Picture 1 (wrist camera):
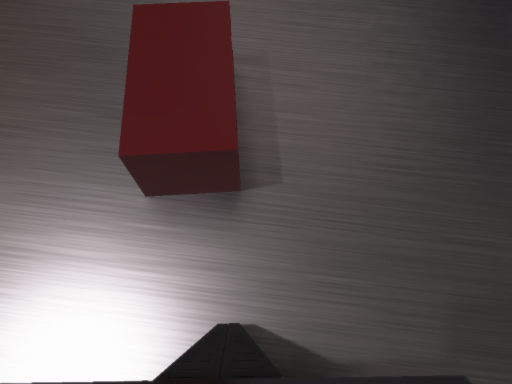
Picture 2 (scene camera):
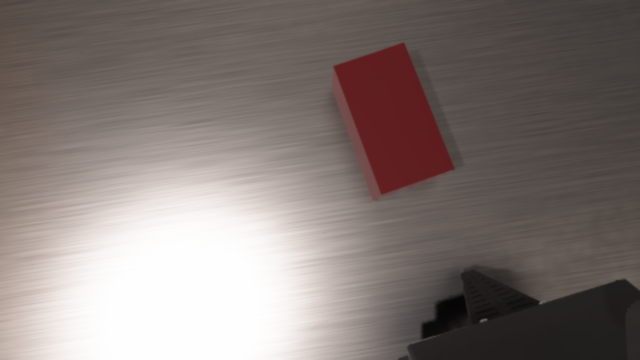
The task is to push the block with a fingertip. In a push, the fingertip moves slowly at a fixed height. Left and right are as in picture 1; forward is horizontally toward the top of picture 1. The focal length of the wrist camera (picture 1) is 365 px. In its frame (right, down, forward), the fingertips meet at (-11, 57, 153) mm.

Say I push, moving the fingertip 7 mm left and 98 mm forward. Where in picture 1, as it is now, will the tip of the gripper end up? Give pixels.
(221, 130)

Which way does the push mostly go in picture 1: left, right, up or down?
up

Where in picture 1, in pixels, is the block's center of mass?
(187, 98)

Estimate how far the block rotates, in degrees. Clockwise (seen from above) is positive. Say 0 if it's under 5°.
-11

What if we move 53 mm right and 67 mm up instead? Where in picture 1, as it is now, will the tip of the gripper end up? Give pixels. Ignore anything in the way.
(423, 308)
